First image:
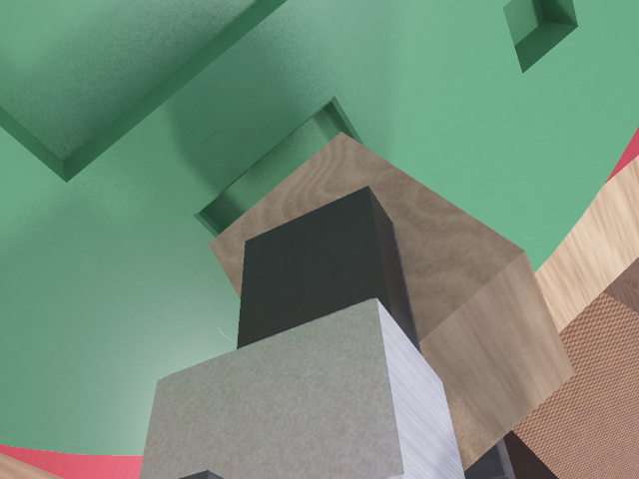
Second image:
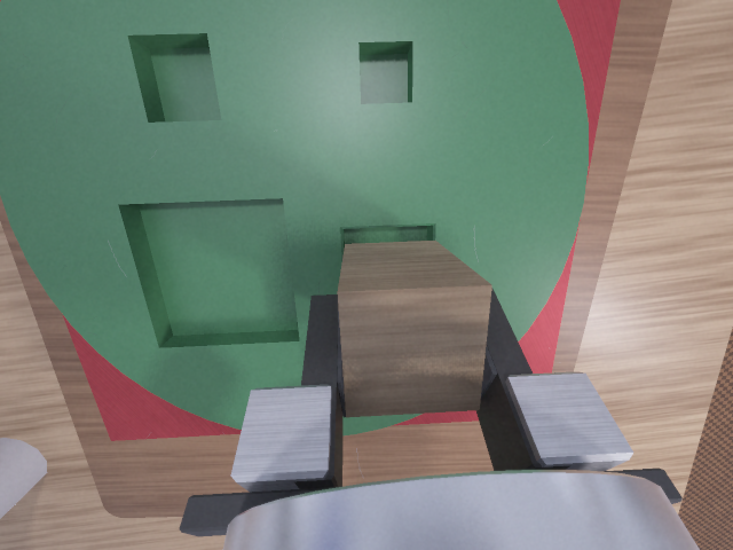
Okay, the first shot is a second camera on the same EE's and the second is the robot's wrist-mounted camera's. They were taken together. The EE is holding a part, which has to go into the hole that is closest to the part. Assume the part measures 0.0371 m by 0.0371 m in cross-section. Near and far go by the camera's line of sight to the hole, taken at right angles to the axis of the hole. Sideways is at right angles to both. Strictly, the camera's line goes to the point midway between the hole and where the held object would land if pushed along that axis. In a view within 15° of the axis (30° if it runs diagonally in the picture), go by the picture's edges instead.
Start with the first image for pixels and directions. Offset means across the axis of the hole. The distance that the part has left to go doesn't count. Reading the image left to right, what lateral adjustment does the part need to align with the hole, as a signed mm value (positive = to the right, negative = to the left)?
+3.0 mm
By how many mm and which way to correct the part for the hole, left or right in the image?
3.0 mm right
